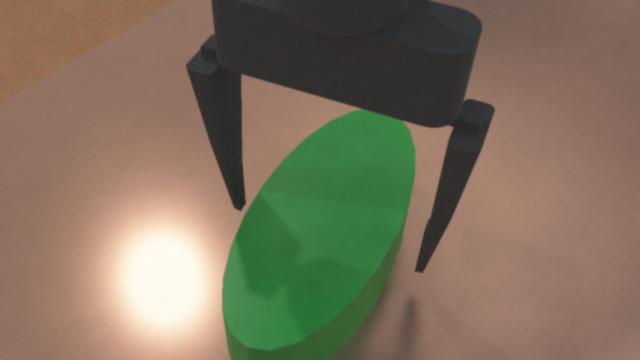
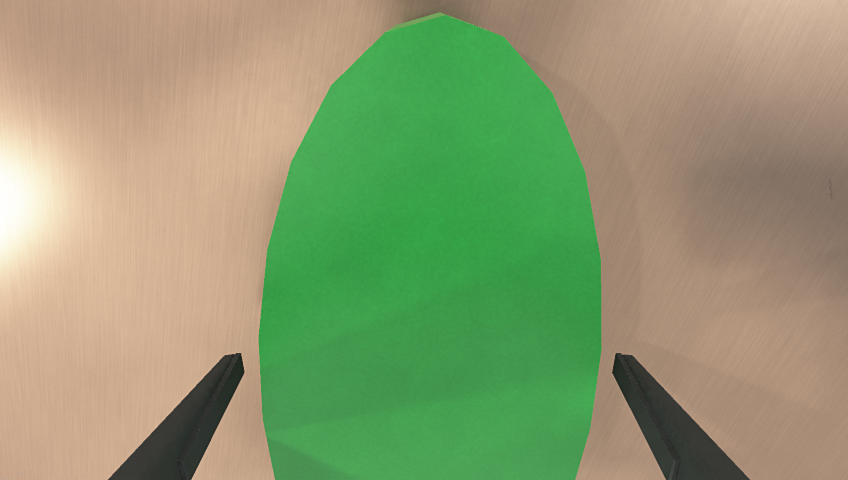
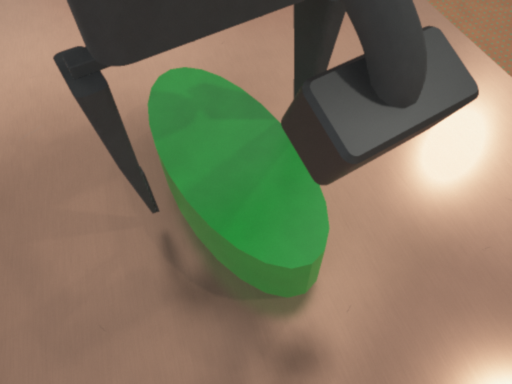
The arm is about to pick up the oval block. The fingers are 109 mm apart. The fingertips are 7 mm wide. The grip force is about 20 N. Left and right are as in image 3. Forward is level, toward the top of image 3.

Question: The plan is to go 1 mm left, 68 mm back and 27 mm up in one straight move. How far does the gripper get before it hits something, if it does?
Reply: About 30 mm
